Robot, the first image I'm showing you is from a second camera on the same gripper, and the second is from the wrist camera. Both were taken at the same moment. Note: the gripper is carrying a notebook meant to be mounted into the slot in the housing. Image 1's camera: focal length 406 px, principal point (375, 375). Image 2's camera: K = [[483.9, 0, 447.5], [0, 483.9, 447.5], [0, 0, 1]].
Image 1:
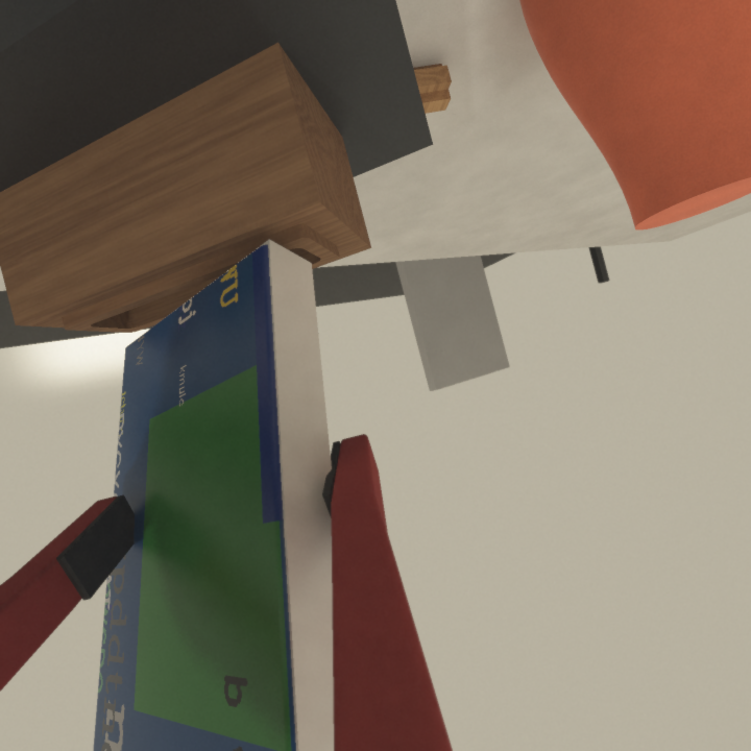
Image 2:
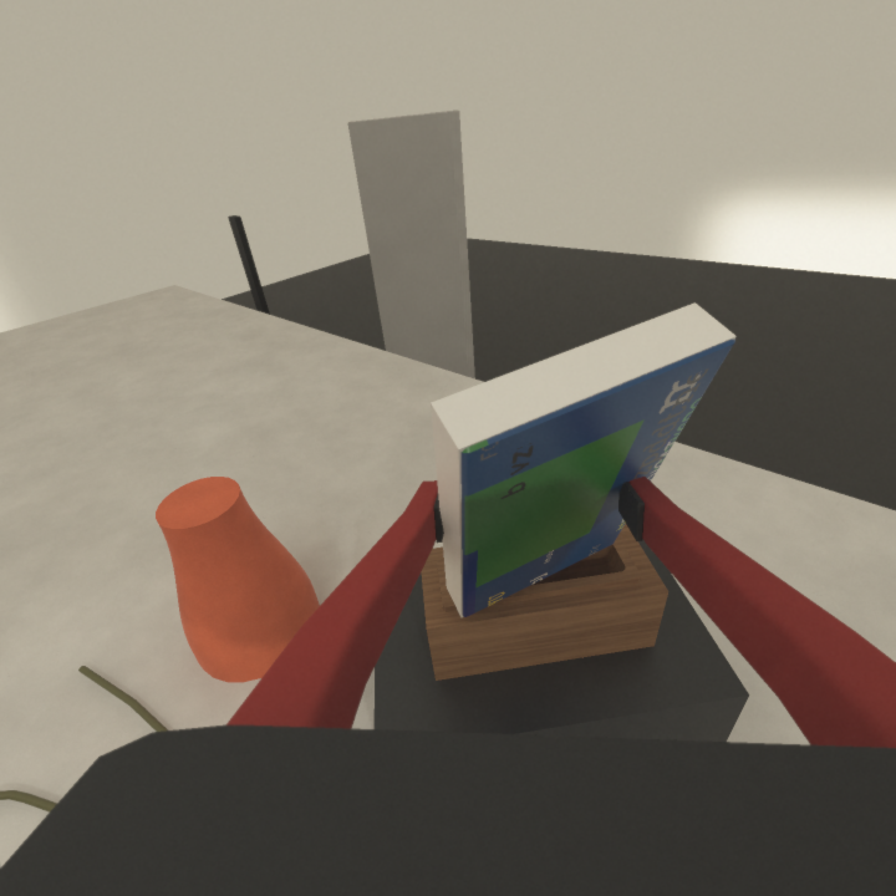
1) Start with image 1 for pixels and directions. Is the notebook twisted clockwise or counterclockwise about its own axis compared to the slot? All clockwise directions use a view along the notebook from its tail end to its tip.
counterclockwise

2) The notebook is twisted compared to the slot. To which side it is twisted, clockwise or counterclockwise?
Counterclockwise

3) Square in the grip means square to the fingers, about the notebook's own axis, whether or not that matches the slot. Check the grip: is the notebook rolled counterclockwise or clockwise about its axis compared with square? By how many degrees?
counterclockwise, 28°

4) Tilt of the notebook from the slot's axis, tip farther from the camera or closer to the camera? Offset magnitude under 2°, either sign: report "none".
farther

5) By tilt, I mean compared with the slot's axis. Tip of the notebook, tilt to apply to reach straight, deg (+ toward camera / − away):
16°

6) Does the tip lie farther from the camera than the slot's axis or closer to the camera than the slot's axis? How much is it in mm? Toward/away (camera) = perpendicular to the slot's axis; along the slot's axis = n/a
closer, 3.5 mm
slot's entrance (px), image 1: (203, 293)
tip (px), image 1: (207, 310)
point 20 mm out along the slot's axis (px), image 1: (218, 351)
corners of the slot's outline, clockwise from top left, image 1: (85, 326), (298, 246), (323, 260), (131, 329)
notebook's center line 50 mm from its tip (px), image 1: (207, 464)
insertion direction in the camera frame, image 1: [-0.25, -0.97, 0.01]
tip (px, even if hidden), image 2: (532, 564)
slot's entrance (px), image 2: (535, 568)
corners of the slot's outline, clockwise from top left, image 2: (447, 566), (611, 541), (627, 570), (451, 597)
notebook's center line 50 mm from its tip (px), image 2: (547, 513)
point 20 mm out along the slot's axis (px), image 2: (536, 538)
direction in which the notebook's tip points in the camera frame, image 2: [0.03, 0.58, 0.82]
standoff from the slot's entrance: 6.5 mm
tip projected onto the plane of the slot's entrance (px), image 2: (532, 573)
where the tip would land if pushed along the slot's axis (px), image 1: (202, 290)
